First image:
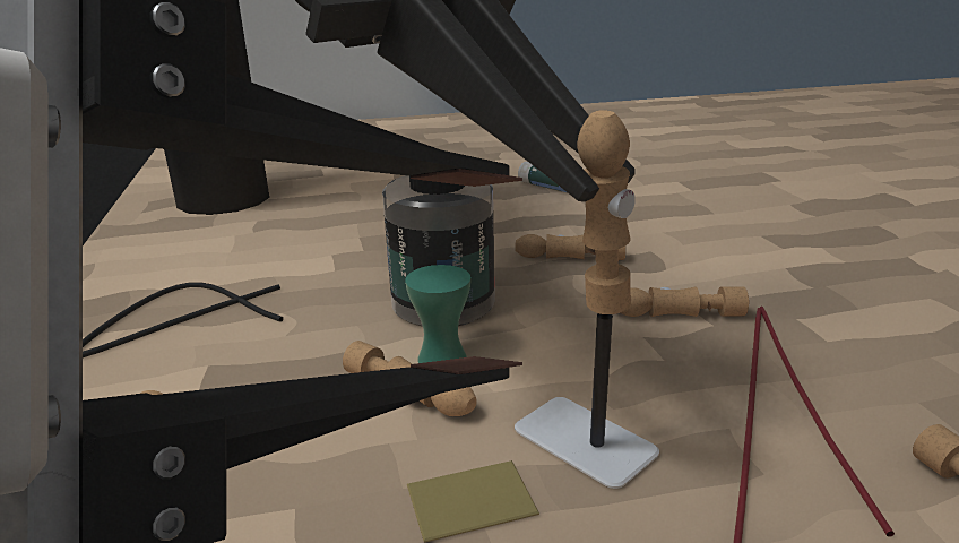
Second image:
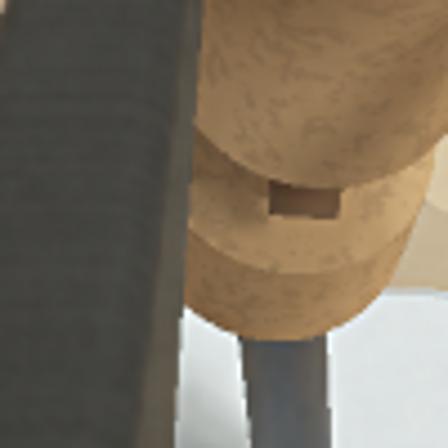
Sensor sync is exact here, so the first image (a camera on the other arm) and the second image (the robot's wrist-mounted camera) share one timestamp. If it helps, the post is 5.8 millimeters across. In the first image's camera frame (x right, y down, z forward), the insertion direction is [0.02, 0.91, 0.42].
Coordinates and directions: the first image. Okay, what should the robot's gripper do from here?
Swing the grasped attachment's back end 5 degrees right and 6 degrees farther from the camera, pivoting on its bottom. Move the grasped attachment 1.0 mm left and 0.6 mm farther from the camera. Then push it straight on.
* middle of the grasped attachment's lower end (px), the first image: (608, 303)
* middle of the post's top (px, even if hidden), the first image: (605, 312)
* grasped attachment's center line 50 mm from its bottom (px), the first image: (604, 176)
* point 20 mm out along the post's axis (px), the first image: (608, 263)
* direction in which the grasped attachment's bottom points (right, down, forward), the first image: [0.12, 0.86, 0.49]
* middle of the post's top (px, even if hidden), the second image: (276, 257)
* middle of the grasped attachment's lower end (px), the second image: (274, 213)
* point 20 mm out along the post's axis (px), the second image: (267, 132)
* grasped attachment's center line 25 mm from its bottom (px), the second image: (319, 51)
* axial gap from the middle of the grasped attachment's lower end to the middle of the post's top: 4.4 mm
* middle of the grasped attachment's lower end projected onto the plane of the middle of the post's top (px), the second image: (276, 239)
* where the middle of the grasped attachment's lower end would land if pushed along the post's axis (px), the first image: (607, 313)
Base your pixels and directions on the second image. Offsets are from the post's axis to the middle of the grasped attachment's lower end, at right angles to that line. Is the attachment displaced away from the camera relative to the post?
Yes
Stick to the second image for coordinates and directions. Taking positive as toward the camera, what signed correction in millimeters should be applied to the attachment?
+1.2 mm
